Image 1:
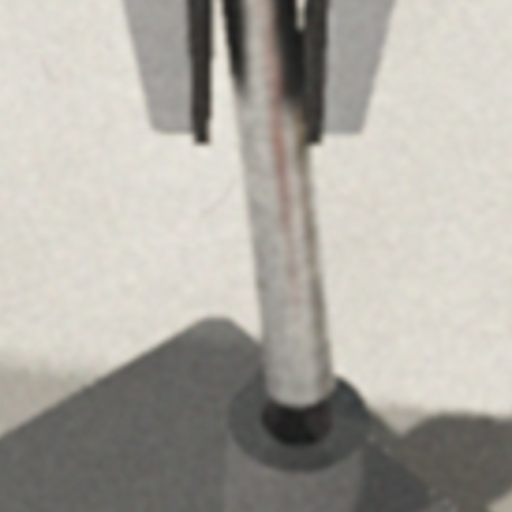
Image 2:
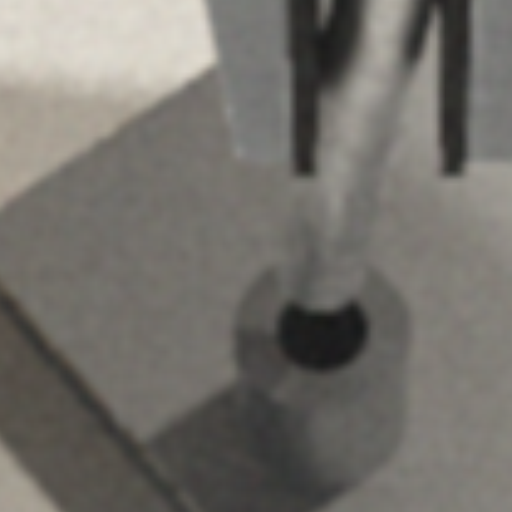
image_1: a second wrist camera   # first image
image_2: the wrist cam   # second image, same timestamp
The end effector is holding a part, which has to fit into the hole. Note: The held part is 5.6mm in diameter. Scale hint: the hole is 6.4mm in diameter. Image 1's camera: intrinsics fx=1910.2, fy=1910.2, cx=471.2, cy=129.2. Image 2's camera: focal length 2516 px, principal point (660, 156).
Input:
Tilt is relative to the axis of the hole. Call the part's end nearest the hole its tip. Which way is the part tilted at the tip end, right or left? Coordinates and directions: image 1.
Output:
Right
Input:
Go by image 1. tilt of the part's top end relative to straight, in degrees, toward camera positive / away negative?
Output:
-4°
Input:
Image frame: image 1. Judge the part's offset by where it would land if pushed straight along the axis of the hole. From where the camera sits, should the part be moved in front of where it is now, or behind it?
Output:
behind
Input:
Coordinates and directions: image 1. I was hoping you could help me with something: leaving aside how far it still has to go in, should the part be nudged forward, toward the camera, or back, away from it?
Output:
back
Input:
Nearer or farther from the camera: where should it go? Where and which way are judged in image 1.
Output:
farther
